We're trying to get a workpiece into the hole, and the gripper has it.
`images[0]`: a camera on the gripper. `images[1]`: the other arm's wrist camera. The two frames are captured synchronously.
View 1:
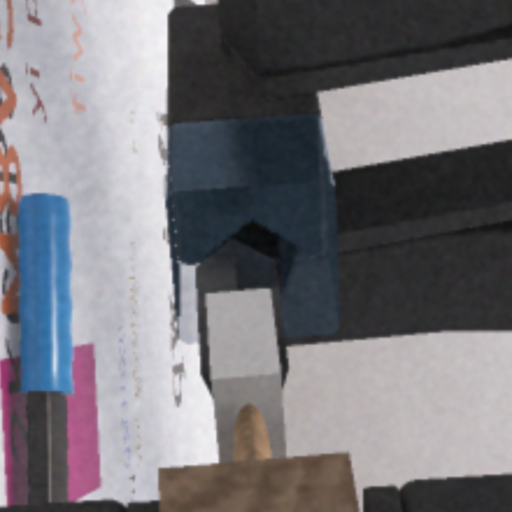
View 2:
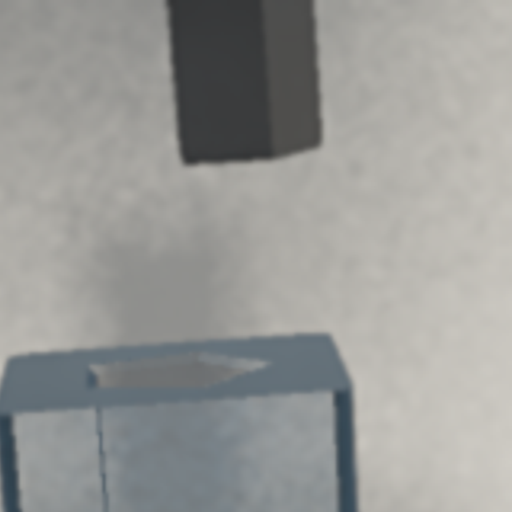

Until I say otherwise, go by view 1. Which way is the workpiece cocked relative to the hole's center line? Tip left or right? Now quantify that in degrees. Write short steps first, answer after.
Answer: Tip at (235, 273)
20 mm back along its center line: (248, 415)
If it were straight, that would be at (244, 410)
The difference has a component of 4.3 px right
At about 14.82 px/mm, that's 4.3 / 14.82 = 0.3 mm
Its rear end leans asin(0.3 / 20) = 1° that way, so its tip points left
Answer: left, 1 deg
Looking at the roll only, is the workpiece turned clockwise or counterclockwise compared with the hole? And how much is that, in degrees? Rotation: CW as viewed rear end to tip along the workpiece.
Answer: counterclockwise, 1 deg
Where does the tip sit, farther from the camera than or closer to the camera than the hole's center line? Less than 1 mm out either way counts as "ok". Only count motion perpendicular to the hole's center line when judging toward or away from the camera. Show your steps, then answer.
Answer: View 1: tip at (235, 273), hole at (254, 264)
View 2: tip at (244, 155), hole at (170, 370)
Let g be the gap along the axis, d the offset away from view 1's camera, and s the offset to the right in view 1
s ≈ -1.5 mm
In view 1 it looks 0.6 mm out along the axis: 0.46 g + 0.89 d + 0.01 s = 0.6
In view 2 it looks 8.3 mm out along the axis: 0.98 g - 0.18 s = 8.3
Solving: g = 8.2 mm, d = -3.5 mm
Answer: closer
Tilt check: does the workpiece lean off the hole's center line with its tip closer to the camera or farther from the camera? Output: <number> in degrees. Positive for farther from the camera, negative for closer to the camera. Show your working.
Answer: If it were straight, the workpiece would be seen about 27° from end-on
It's seen about 29° from end-on
Its rear end leans 29 - 27 = 2° farther from the camera, so its tip points closer to the camera
Answer: -2
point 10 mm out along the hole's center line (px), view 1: (259, 323)
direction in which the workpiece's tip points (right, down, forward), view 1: [-0.03, -0.56, 0.83]
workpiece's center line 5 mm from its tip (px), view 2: (234, 26)
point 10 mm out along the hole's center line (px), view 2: (153, 118)
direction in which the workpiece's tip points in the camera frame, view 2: [0.09, 0.93, 0.35]
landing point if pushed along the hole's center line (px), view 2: (255, 357)
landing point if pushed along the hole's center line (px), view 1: (232, 227)
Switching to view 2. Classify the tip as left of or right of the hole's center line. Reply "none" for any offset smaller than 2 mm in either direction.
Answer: right
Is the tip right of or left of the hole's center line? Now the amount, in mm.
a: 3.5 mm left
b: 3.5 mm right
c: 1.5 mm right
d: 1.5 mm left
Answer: b
